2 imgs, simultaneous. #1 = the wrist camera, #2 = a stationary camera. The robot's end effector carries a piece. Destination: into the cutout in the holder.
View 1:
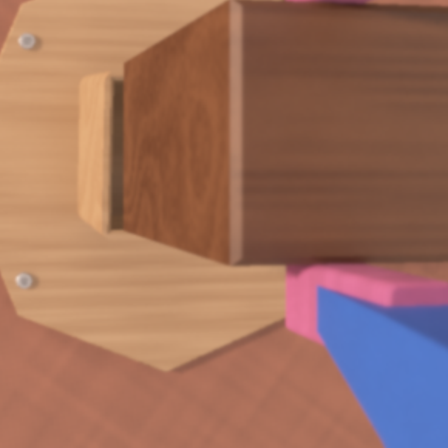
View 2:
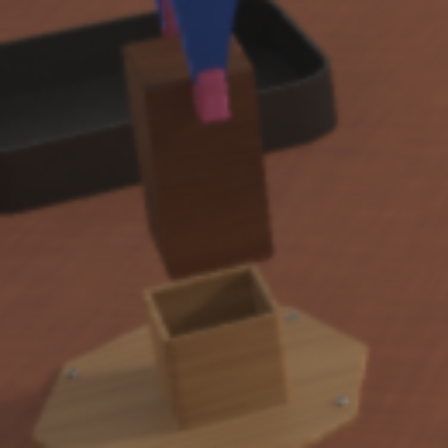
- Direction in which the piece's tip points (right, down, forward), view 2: [0.01, 0.89, 0.45]
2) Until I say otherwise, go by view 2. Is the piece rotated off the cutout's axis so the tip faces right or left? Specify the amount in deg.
1° left
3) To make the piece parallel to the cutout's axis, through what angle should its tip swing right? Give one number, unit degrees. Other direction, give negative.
1
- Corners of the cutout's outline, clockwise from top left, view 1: [114, 80], [258, 83], [253, 229], [111, 230]
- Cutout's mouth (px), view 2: [210, 301]
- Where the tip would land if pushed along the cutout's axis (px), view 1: [175, 143]
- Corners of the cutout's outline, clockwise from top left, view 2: [149, 291], [248, 266], [273, 311], [169, 337]
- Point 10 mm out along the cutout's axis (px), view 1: [197, 159]
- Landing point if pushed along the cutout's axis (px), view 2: [220, 303]
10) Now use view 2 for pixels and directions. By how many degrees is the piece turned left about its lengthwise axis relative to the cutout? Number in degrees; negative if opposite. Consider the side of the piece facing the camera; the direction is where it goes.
0
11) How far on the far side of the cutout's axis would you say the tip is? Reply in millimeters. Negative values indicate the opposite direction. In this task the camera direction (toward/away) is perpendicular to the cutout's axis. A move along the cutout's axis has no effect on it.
-3
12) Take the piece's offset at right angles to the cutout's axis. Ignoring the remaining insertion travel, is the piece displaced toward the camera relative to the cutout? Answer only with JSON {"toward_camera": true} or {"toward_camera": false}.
{"toward_camera": true}
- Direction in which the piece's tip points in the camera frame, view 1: [-0.18, 0.00, 0.98]
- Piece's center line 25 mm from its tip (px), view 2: [203, 183]
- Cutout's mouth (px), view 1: [185, 156]
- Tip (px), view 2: [211, 246]
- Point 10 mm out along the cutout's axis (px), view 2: [206, 276]
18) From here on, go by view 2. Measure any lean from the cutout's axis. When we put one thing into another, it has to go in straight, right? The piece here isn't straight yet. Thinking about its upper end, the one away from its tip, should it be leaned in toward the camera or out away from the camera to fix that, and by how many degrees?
Out away from the camera, 4 degrees.
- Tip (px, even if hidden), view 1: [202, 147]
